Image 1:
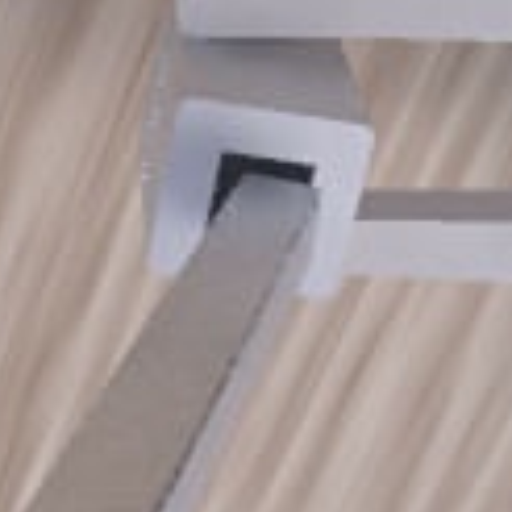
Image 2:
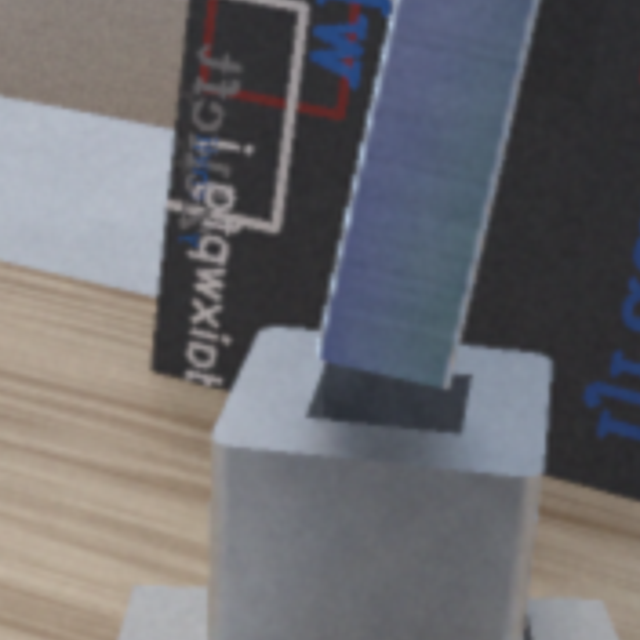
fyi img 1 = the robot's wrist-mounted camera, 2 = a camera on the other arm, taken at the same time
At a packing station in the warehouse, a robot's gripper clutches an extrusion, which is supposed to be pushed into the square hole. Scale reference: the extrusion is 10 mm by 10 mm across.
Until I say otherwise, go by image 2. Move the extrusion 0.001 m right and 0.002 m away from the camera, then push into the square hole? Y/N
No. Tilt the extrusion's tail end 9° left and 15° toward the camera, pivoting on its tip. Roll it 3° clockwise, as seen from its tail end. Then make that move, and guide it straight in.
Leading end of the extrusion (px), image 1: (276, 219)
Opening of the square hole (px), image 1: (259, 200)
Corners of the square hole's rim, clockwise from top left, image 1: (221, 150), (316, 165), (296, 249), (203, 235)
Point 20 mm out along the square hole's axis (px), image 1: (275, 276)
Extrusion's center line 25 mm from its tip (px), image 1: (243, 278)
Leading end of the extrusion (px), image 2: (382, 365)
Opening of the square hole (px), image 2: (391, 395)
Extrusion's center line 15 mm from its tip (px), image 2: (427, 170)
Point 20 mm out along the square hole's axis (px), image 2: (409, 143)
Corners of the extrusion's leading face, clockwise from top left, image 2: (320, 343), (446, 372), (449, 389), (314, 358)
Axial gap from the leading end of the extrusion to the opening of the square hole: 0.003 m
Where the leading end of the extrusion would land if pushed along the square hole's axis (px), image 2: (380, 404)
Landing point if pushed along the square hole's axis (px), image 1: (274, 207)
